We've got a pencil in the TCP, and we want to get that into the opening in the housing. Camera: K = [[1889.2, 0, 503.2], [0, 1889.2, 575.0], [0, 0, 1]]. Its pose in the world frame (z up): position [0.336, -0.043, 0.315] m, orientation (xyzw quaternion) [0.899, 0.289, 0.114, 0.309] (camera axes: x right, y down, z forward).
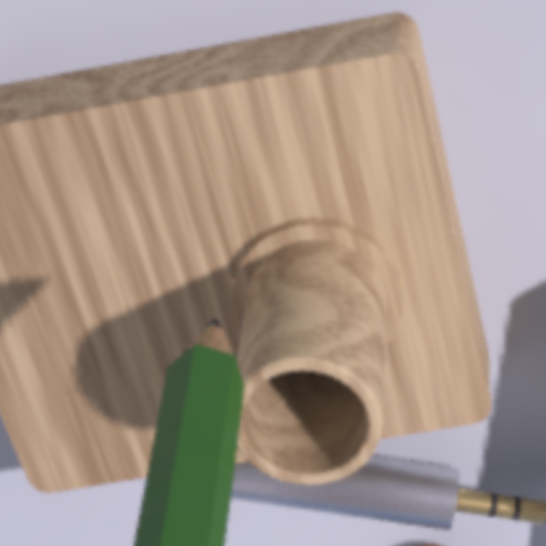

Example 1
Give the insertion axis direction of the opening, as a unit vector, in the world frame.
[0.00, 0.00, -1.00]
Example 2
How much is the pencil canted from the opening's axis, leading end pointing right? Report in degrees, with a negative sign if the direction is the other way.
-0.7
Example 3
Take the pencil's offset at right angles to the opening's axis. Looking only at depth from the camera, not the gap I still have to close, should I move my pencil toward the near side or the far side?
Toward the far side.
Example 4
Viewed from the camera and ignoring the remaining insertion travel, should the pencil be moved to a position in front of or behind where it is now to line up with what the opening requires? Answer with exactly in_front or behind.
behind
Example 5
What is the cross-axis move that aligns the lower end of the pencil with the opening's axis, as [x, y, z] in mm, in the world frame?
[16.0, -6.6, 0.0]
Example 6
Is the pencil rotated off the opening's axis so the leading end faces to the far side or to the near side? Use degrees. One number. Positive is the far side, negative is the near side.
+0.7
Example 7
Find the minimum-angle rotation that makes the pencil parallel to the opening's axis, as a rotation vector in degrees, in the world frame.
[1, 0, 0]
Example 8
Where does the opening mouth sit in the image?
[305, 424]
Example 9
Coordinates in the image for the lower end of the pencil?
[215, 322]
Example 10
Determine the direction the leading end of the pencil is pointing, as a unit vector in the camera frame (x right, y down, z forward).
[-0.04, -0.61, 0.79]
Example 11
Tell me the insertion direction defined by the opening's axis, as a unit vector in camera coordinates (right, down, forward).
[-0.03, -0.62, 0.78]
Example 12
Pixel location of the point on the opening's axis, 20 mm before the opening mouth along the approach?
[295, 527]
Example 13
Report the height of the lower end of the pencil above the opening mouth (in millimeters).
1.5 mm
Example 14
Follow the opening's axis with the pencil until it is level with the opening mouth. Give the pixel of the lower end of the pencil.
[216, 315]
